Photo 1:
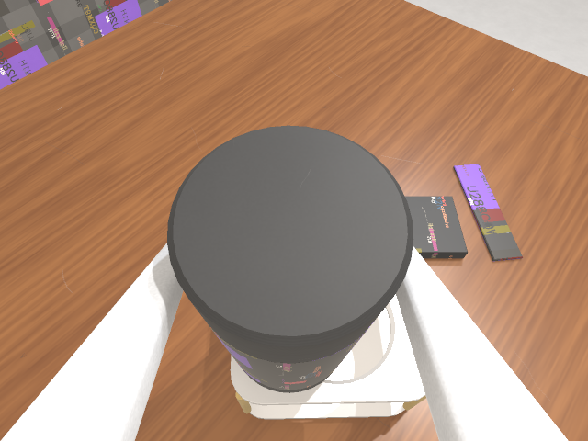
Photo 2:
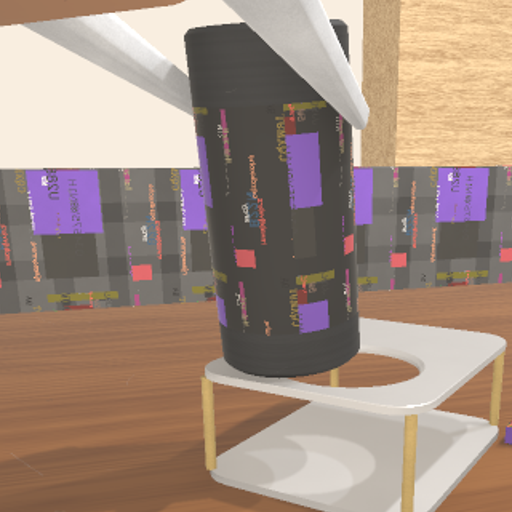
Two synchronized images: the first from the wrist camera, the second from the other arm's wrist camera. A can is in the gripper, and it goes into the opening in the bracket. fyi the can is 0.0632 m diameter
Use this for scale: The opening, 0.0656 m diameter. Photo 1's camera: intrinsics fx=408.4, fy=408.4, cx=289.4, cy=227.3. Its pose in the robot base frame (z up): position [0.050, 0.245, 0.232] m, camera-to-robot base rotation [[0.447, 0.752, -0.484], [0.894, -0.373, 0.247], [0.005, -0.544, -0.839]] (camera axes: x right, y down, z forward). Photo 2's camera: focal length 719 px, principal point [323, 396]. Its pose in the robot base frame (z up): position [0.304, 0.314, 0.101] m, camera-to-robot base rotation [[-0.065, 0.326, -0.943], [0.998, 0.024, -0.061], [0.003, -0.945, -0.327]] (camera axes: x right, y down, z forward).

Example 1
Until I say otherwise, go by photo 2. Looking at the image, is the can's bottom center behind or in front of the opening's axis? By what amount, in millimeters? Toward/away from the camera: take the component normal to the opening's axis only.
behind, 6.1 mm

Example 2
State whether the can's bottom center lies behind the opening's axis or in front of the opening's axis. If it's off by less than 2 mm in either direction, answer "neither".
behind

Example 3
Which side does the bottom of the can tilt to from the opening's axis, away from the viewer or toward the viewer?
away

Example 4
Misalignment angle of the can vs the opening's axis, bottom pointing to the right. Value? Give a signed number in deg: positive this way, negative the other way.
3

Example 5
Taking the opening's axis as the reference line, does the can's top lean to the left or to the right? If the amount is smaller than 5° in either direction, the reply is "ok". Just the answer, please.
ok

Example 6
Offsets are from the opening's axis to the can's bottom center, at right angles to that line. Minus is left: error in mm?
-25.9 mm

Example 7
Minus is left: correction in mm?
25.9 mm

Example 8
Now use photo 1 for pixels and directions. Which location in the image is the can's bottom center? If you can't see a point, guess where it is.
[288, 331]

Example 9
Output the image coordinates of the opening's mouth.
[333, 320]

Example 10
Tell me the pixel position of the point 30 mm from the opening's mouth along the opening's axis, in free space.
[339, 299]

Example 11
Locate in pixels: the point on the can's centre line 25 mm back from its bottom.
[289, 320]

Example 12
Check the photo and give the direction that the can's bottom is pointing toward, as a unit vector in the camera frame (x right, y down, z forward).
[0.00, 0.44, 0.90]

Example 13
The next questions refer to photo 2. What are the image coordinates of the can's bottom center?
[292, 352]

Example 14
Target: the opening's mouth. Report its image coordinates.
[348, 363]

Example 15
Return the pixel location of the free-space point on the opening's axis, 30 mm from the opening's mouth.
[349, 298]

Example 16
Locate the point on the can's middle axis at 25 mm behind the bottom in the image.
[287, 300]

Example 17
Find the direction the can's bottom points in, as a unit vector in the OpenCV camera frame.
[0.06, 0.91, 0.42]

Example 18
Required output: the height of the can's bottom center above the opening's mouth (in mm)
3.6 mm

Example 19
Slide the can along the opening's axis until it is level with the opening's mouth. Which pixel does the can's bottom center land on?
[292, 359]

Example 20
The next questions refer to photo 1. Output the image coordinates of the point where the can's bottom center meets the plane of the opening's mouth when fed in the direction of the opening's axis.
[288, 333]
